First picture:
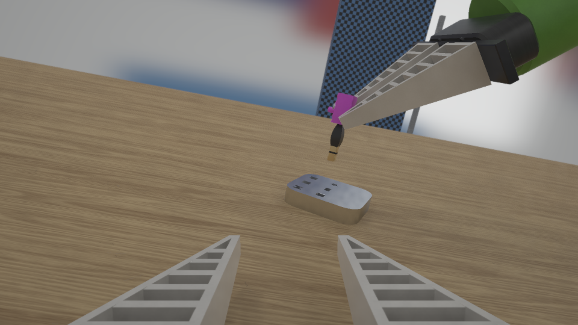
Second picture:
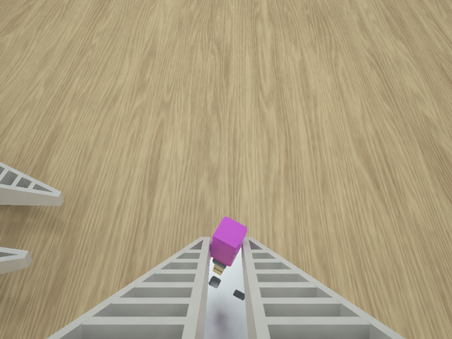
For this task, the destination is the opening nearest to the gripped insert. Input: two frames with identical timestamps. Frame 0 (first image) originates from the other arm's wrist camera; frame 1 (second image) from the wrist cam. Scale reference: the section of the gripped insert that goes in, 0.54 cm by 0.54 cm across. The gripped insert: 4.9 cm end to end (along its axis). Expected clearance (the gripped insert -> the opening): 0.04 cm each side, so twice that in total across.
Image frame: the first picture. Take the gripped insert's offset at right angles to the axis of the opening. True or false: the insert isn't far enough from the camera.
False

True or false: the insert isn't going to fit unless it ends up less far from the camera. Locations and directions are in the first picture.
True

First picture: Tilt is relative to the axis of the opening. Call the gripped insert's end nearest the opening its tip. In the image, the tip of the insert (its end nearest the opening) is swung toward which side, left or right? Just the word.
left

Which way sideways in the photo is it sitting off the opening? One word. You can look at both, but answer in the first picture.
right

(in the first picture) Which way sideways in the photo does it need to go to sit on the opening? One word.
left

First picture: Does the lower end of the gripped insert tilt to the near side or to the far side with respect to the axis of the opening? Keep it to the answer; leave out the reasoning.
Near side

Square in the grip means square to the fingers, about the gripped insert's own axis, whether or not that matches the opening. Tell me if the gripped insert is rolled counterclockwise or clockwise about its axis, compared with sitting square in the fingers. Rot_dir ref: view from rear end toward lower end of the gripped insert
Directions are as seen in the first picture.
Clockwise
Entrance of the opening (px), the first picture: [320, 194]
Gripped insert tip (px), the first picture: [331, 160]
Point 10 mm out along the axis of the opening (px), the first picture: [323, 182]
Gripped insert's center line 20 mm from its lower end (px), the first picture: [338, 134]
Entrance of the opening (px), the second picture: [214, 281]
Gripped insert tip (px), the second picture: [218, 269]
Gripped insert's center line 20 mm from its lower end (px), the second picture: [223, 255]
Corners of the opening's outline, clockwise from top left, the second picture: [212, 275], [221, 279], [216, 288], [208, 284]
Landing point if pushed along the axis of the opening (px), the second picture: [217, 286]
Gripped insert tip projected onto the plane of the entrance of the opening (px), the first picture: [323, 194]

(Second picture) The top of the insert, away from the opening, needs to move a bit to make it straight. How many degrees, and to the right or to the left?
5.0° to the left

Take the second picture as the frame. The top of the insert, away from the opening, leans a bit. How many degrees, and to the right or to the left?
5.0° to the right
